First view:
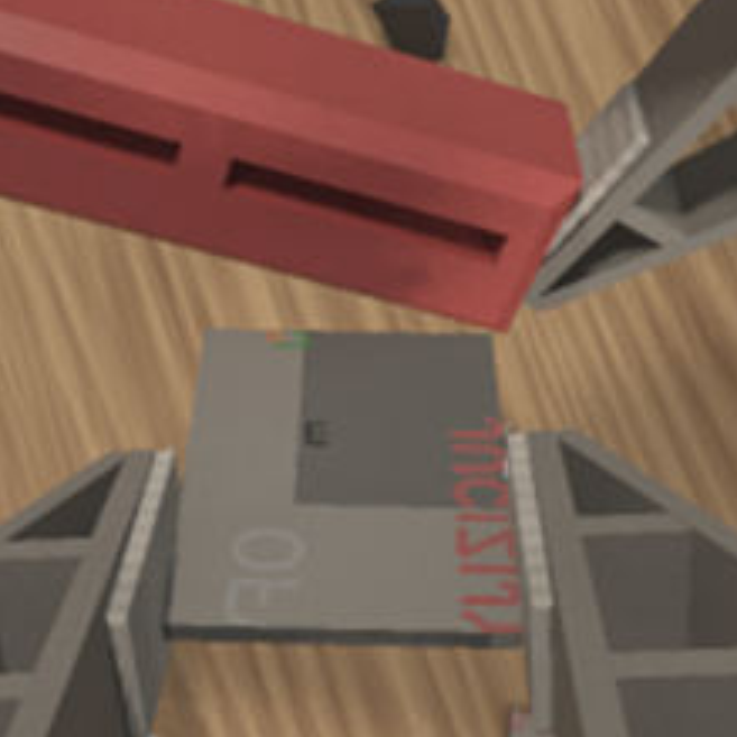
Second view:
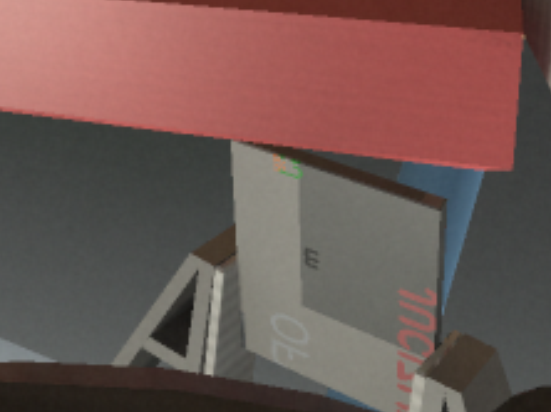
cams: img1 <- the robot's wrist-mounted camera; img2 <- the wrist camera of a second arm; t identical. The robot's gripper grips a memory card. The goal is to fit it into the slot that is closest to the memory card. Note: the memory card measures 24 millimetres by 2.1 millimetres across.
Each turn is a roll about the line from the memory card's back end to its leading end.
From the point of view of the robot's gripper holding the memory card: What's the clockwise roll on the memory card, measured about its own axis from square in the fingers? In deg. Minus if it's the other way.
+5
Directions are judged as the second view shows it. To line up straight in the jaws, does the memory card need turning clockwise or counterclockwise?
clockwise
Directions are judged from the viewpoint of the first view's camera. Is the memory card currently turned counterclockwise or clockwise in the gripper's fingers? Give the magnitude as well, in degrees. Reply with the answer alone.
clockwise, 5 deg
